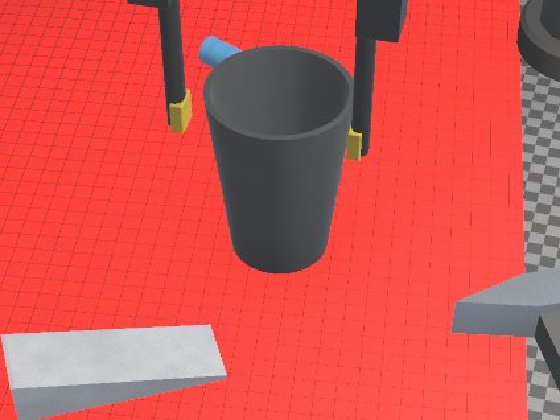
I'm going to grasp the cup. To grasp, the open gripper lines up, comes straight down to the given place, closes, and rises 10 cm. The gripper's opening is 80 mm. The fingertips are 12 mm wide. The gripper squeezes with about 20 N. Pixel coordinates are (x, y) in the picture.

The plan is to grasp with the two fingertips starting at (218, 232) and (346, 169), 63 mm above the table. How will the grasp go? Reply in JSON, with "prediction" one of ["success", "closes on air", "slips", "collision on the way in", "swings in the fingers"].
{"prediction": "collision on the way in"}
